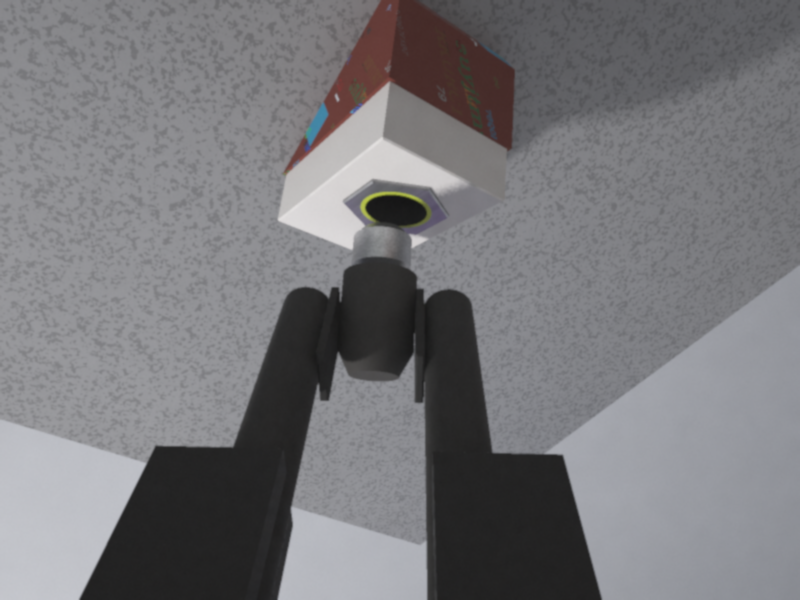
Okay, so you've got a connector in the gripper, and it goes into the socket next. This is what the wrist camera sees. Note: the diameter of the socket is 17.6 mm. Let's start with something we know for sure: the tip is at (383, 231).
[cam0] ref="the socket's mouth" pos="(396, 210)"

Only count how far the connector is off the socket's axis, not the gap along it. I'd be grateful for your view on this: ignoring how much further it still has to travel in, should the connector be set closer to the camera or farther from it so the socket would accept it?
closer
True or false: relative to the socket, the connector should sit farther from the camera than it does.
False
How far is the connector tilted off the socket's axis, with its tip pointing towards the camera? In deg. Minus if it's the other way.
3
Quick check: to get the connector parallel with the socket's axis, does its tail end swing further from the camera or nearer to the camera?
nearer
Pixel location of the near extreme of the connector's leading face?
(384, 222)
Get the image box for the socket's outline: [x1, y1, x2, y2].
[365, 194, 427, 225]
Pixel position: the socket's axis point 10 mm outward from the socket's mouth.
(392, 242)
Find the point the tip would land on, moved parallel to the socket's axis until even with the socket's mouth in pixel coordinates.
(384, 219)
